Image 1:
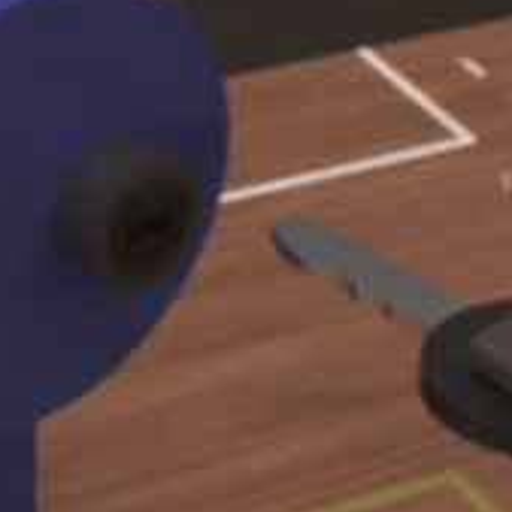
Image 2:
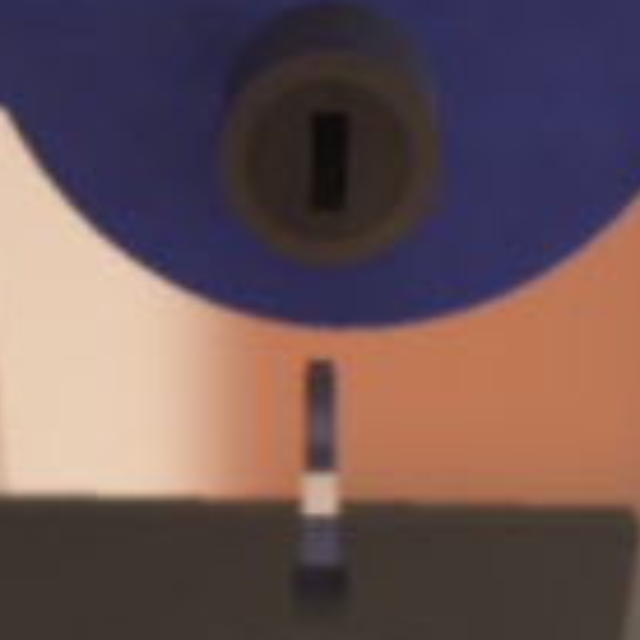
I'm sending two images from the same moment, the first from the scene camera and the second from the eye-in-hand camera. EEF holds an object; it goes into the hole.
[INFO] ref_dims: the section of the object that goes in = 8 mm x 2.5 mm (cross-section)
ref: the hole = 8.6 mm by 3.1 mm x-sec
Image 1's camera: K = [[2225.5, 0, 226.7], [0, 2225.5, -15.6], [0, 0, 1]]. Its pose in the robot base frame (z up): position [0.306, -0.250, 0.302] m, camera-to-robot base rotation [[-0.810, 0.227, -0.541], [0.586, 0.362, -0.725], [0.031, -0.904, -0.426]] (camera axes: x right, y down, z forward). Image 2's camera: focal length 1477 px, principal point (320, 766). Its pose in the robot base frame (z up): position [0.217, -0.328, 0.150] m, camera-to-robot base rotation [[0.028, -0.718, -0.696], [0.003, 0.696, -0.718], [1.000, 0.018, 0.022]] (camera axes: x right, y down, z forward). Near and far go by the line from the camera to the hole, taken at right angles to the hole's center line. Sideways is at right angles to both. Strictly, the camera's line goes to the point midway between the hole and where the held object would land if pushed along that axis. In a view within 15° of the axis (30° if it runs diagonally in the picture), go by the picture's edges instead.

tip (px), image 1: (278, 228)
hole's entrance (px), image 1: (149, 227)
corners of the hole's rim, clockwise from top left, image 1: (123, 228), (175, 205), (174, 226), (123, 249)
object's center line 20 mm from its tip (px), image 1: (392, 294)
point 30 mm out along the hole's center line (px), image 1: (314, 330)
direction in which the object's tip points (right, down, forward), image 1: [-0.68, -0.33, 0.65]
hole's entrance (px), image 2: (329, 163)
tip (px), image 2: (319, 371)
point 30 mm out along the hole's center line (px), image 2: (330, 387)
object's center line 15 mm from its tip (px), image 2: (319, 489)
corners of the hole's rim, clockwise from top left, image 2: (311, 111), (350, 112), (345, 213), (309, 212)
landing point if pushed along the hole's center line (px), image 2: (319, 302)
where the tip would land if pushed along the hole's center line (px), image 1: (225, 196)
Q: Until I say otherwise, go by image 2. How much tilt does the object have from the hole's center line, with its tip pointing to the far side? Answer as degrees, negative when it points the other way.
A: -1
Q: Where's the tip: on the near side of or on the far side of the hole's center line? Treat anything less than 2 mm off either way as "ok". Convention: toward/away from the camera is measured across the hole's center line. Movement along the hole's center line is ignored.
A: far side
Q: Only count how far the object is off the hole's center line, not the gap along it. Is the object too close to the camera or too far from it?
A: Too far
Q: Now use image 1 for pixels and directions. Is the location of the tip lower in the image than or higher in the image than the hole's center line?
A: higher
